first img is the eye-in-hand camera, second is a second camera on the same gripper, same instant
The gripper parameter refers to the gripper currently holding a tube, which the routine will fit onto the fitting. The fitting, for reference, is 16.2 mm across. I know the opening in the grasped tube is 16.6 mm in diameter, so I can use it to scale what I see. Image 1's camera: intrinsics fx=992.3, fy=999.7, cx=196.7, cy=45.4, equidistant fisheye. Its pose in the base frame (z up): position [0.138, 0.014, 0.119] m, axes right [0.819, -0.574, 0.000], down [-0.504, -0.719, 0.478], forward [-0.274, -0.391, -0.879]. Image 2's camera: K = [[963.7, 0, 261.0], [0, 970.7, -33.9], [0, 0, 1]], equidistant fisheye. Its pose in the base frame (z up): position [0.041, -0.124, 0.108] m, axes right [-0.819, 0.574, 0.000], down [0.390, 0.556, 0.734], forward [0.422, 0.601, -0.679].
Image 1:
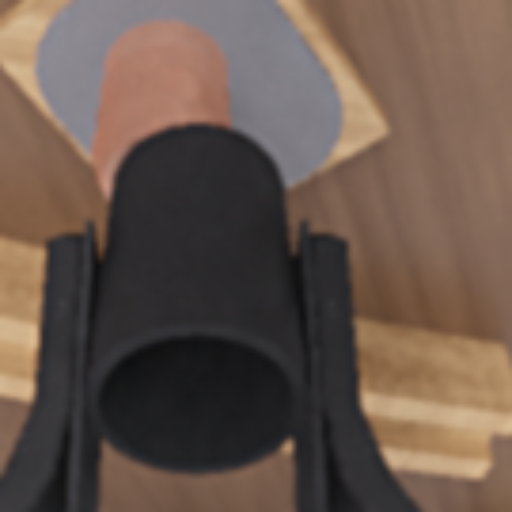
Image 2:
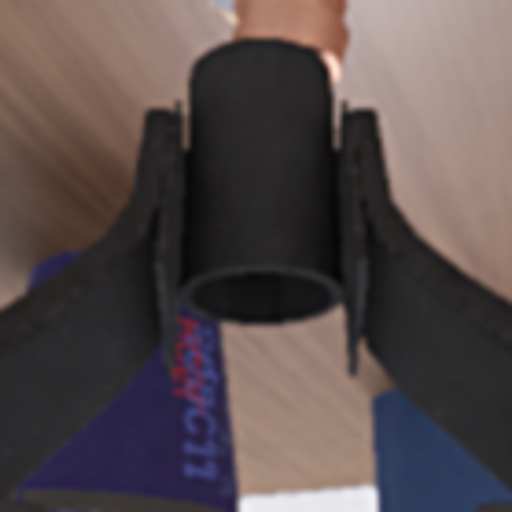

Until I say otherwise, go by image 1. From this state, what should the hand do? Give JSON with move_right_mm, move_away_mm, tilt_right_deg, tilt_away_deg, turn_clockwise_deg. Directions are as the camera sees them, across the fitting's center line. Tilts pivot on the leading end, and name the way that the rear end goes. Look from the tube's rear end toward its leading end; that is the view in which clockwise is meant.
{"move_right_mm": -4.1, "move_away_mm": -0.5, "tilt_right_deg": 0, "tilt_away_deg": 2, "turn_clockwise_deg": 0}
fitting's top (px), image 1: (160,183)
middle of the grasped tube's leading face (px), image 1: (197,195)
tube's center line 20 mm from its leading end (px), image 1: (197,320)
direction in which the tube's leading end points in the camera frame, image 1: [0.00, -0.45, 0.89]
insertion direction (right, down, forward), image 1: [0.00, -0.48, 0.88]
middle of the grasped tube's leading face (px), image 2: (261,78)
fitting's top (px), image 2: (291,72)
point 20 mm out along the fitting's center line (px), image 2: (295,205)
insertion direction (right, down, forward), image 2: [0.00, -0.73, 0.68]
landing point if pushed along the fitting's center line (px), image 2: (261,69)
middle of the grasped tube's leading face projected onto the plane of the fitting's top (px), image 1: (197,187)
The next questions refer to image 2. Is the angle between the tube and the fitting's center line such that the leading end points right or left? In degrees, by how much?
0°
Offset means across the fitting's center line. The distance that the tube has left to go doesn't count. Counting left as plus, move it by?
-4 mm
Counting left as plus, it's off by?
4 mm
